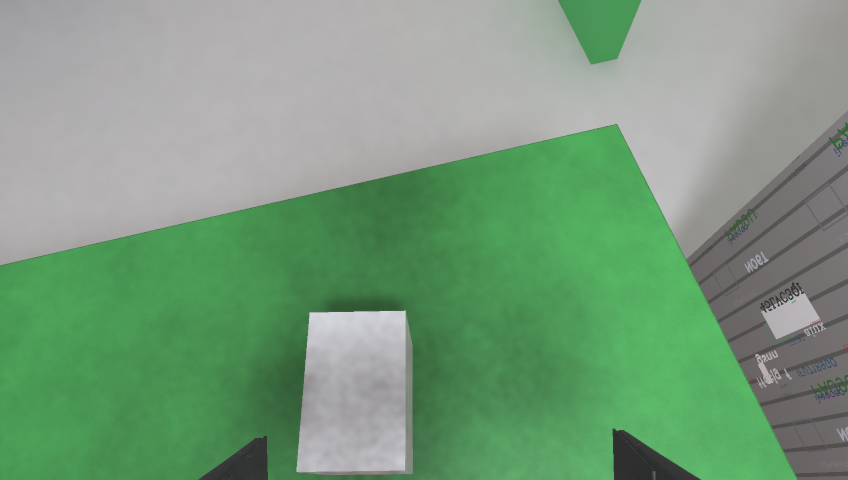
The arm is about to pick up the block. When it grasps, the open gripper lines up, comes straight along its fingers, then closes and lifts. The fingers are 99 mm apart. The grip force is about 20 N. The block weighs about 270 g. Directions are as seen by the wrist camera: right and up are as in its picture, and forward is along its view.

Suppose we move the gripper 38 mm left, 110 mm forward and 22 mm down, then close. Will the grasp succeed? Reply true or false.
true
